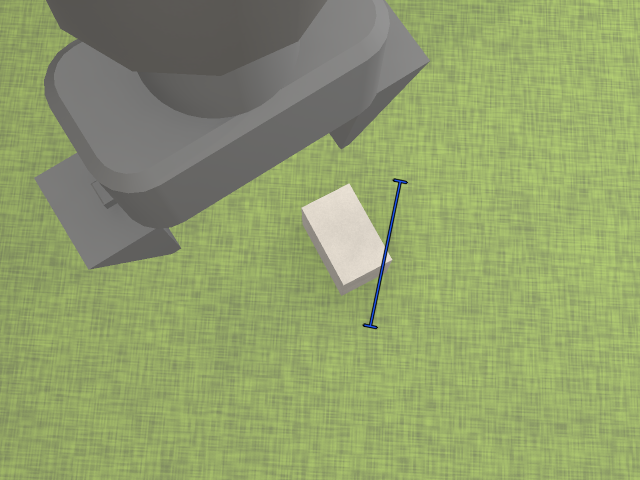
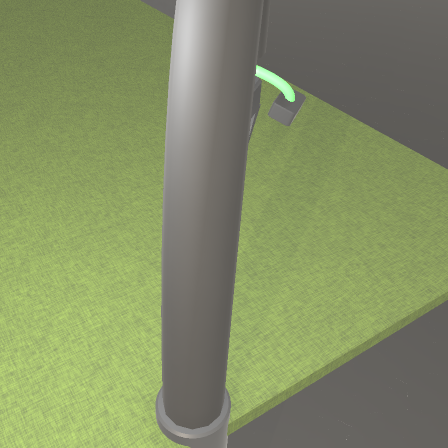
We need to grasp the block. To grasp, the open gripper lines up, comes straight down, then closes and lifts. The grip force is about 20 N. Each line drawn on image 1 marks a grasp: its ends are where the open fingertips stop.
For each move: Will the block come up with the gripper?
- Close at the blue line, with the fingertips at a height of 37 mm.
No
